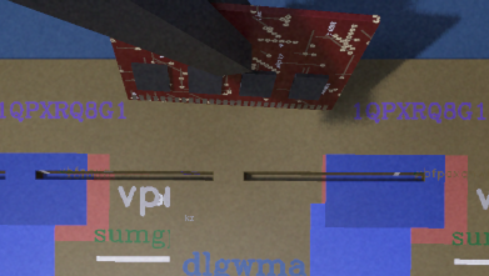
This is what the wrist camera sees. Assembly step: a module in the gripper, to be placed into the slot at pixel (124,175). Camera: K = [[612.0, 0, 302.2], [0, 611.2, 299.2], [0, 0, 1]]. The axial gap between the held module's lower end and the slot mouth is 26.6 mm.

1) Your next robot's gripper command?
Tilt the module's rear end 11 degrees left and 5 degrees down in the image, pivoting on its leading end. Move the module 41.2 mm left and 16.5 mm down in the image. Then guide it straight in.
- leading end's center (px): x=232, y=103
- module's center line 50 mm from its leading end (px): x=243, y=14
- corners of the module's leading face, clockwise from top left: x=131, y=94, x=327, y=105, x=328, y=110, x=131, y=100
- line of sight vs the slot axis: 20 degrees
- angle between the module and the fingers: 31 degrees
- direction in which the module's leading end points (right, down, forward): [-0.16, 0.07, 0.98]
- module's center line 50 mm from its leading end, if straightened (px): x=200, y=32
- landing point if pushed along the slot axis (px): x=243, y=126
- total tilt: 12 degrees
